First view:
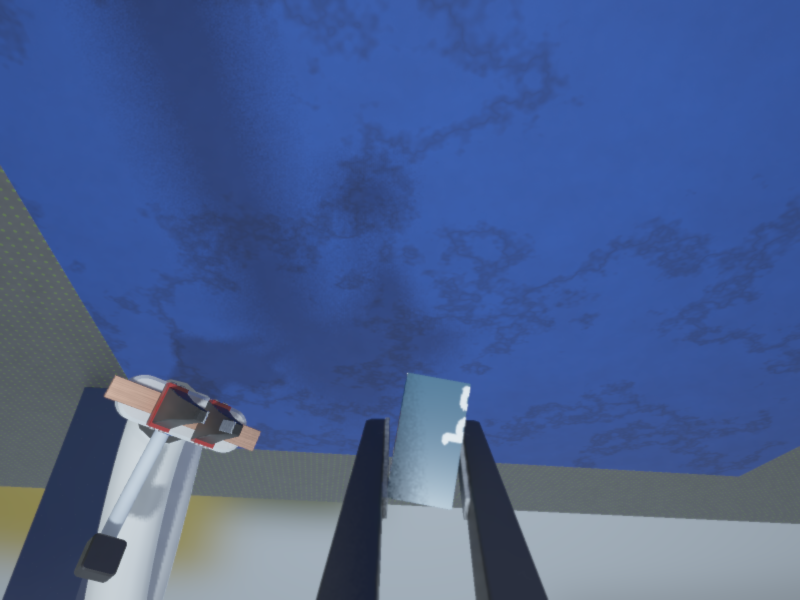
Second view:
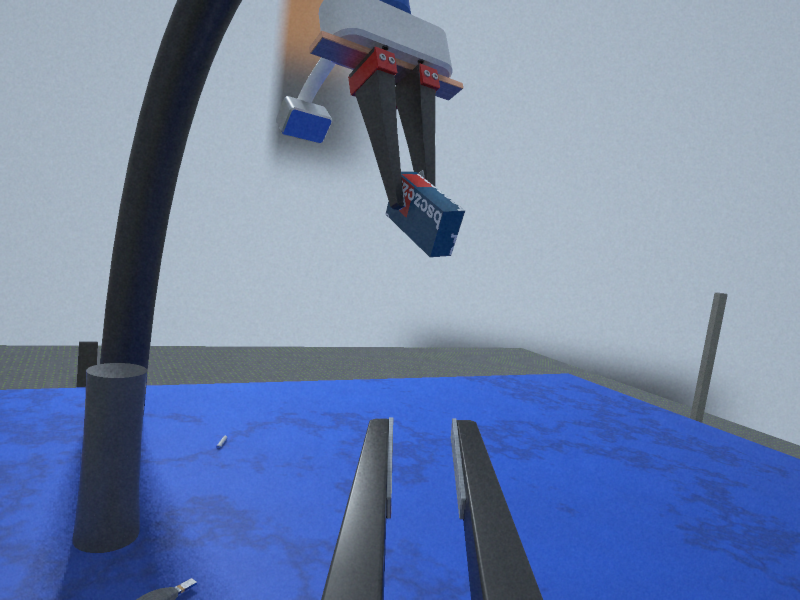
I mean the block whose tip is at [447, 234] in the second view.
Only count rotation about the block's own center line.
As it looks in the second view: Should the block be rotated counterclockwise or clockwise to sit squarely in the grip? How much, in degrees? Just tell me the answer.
Clockwise, 9°
